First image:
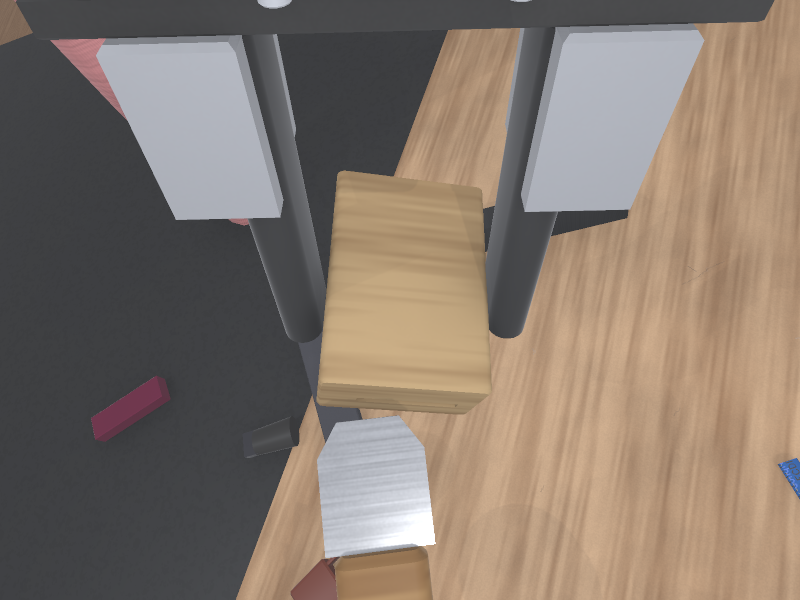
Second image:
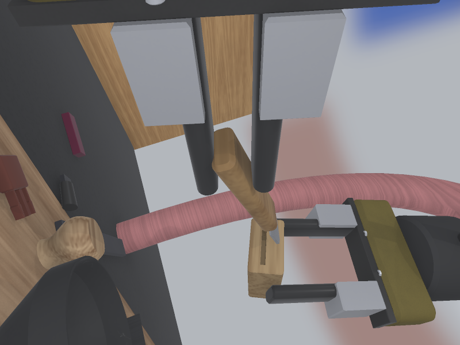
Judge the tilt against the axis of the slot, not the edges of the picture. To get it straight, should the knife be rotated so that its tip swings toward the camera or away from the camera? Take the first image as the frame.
Away from the camera

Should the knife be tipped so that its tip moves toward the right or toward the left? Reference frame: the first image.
Its tip should move toward the right.

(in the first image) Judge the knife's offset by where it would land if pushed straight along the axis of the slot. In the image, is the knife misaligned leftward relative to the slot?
Yes

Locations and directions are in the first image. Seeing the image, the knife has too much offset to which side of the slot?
The left

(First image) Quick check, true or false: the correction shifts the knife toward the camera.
False
